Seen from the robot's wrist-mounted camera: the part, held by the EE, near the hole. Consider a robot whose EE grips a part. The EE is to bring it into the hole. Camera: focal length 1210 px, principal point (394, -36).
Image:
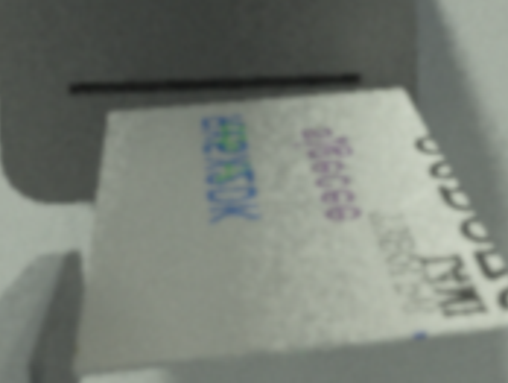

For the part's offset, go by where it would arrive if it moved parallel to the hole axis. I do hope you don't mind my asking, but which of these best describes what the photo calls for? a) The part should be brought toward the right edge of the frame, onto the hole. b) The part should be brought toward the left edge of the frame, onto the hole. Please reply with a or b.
b

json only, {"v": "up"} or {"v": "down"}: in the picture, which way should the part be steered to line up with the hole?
{"v": "up"}

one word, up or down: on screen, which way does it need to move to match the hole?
up

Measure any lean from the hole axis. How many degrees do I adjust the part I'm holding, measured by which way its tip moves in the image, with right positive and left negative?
4.9°

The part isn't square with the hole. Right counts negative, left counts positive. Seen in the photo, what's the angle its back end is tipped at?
-4.9°

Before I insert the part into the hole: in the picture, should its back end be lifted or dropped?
Lifted

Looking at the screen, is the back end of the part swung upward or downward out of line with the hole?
downward
